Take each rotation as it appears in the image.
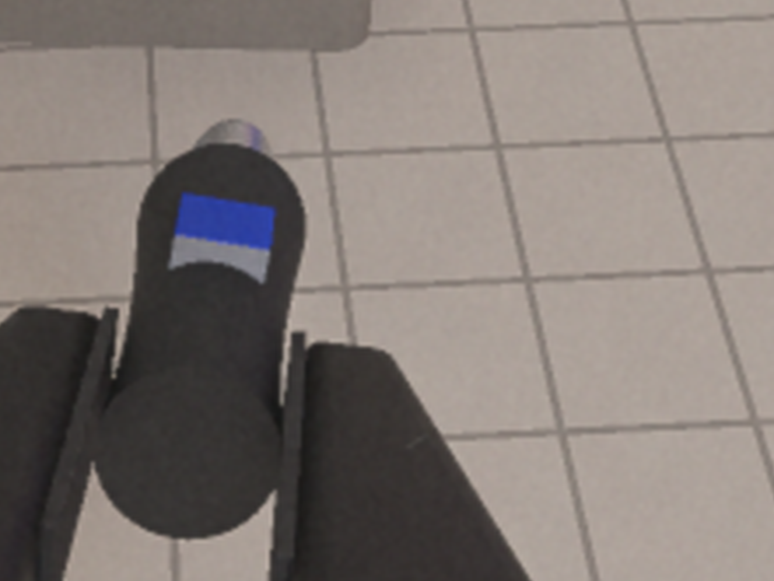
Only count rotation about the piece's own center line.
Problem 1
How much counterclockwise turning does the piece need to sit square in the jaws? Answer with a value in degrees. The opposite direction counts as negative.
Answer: 3
